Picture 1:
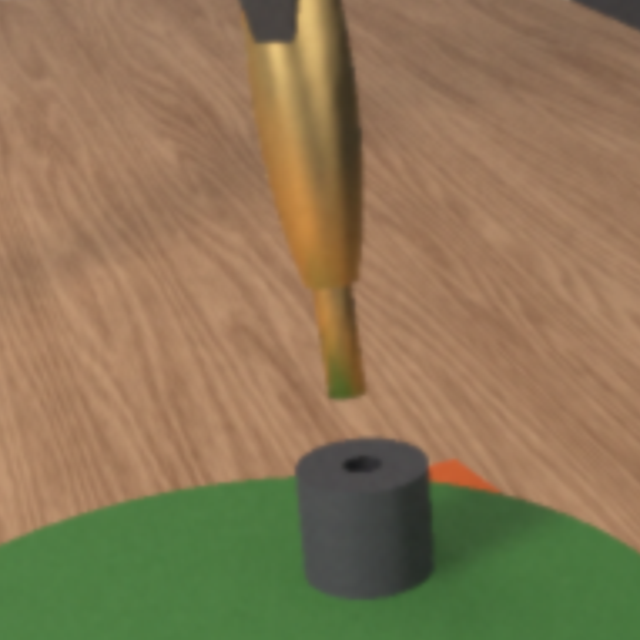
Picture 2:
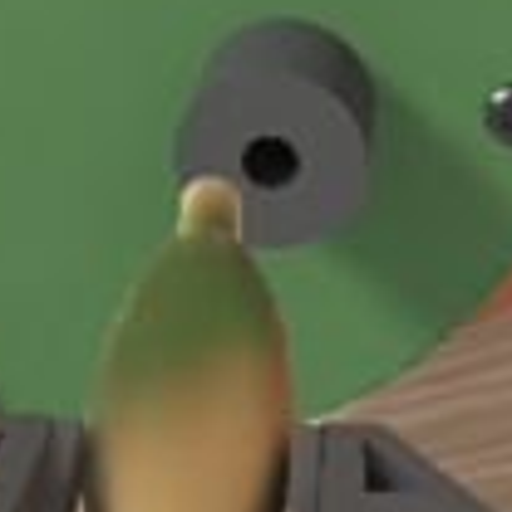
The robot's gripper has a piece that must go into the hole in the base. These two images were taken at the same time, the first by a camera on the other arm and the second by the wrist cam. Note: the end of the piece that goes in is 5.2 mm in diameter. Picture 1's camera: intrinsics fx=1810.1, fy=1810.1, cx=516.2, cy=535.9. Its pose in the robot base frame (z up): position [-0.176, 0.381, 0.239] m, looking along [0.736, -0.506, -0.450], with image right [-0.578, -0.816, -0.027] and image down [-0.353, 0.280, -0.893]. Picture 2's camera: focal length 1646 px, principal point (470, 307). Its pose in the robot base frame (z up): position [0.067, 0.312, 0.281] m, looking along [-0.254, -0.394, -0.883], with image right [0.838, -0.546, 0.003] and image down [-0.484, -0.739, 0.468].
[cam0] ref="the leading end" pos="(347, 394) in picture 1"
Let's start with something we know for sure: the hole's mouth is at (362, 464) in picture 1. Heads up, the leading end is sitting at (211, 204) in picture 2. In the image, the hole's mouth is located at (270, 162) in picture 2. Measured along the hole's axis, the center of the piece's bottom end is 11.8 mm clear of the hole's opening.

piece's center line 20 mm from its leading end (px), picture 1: (325, 242)
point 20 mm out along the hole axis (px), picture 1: (352, 324)
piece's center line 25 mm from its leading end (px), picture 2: (201, 320)
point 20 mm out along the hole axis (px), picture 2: (245, 256)
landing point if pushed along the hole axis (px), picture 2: (228, 152)
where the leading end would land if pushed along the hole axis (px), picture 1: (353, 476)

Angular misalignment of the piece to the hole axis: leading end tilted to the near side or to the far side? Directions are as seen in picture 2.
far side

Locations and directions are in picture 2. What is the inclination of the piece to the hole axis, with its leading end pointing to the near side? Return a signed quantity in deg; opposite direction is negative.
-6

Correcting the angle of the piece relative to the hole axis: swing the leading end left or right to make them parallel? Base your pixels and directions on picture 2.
right

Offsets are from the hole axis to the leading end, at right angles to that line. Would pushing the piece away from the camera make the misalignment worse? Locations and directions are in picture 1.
No

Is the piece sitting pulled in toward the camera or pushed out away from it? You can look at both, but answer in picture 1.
Pulled in toward the camera, 3.7 mm.
